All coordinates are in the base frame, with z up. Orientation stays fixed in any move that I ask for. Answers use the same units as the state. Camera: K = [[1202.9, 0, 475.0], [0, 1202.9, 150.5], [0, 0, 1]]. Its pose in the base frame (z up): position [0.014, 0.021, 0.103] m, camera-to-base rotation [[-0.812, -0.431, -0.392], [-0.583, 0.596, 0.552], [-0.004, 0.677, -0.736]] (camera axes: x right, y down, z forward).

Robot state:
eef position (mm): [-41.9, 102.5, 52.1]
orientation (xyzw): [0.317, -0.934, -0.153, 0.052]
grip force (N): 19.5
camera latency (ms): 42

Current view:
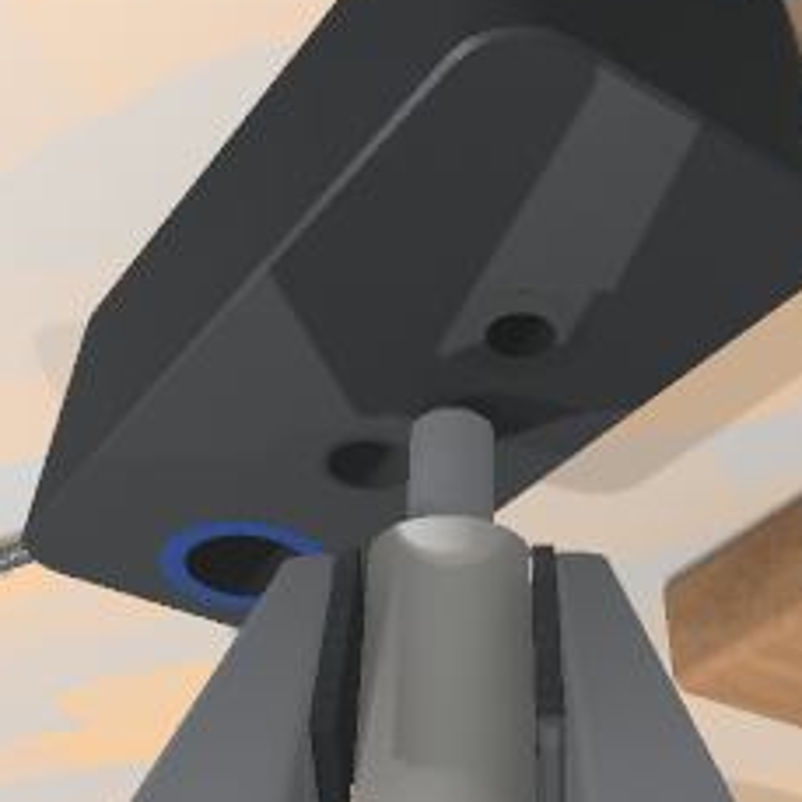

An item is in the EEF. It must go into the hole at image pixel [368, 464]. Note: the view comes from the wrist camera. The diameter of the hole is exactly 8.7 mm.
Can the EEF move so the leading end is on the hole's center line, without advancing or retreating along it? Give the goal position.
[-40.5, 115.9, 52.1]
